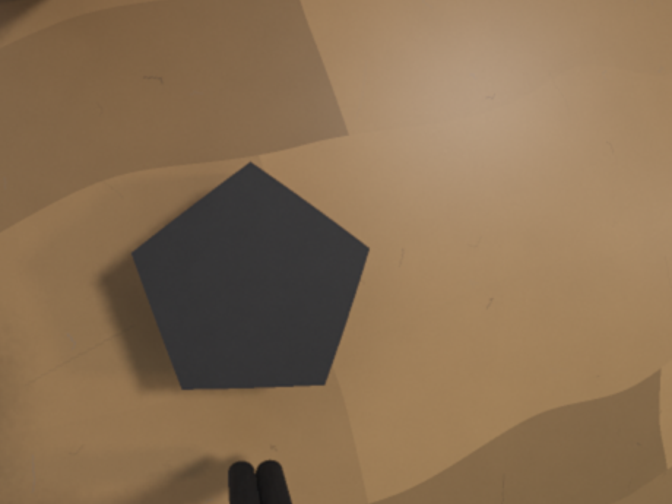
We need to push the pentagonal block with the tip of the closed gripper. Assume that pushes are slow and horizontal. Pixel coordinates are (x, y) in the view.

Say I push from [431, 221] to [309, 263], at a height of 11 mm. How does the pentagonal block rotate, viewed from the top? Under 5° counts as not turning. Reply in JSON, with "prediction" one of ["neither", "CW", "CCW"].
{"prediction": "neither"}
